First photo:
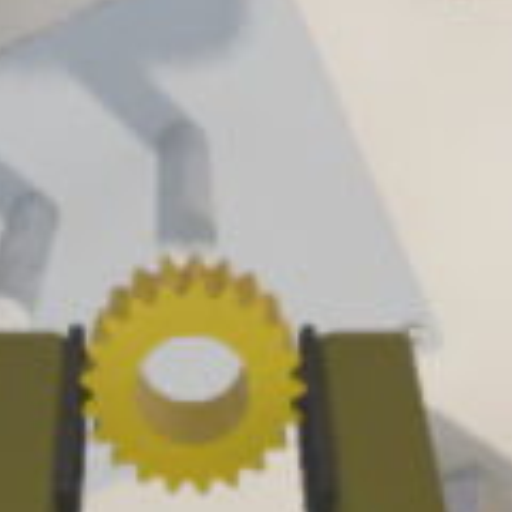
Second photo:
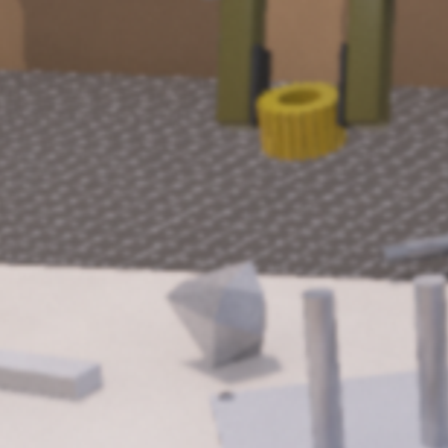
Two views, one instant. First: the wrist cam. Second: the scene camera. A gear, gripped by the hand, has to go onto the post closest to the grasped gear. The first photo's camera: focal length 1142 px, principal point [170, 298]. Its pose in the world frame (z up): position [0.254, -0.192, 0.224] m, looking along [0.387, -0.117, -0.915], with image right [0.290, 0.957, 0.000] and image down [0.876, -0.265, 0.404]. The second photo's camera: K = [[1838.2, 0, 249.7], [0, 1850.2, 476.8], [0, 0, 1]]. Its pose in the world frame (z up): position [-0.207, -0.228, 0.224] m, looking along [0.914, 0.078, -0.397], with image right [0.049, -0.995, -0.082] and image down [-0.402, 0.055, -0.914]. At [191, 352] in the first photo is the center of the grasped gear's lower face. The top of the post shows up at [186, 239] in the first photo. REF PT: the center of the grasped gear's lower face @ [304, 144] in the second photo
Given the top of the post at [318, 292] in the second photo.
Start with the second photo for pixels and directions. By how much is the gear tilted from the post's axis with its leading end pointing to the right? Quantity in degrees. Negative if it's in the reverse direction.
2
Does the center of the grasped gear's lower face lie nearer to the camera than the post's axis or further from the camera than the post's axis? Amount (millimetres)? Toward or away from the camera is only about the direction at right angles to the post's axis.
Nearer, 2 mm
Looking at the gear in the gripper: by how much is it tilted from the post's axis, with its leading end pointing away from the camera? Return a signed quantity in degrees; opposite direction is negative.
8
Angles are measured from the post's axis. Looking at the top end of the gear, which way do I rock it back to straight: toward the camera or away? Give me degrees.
Away from the camera, 8°
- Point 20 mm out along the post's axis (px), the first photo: [188, 289]
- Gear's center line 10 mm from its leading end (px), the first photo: [191, 379]
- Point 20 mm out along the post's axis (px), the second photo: [313, 227]
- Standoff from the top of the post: 45 mm
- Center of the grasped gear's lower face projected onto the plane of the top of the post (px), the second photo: [315, 295]
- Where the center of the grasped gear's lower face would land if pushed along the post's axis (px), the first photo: [186, 223]
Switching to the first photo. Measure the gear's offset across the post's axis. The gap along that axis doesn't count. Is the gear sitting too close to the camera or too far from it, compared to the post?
Too close
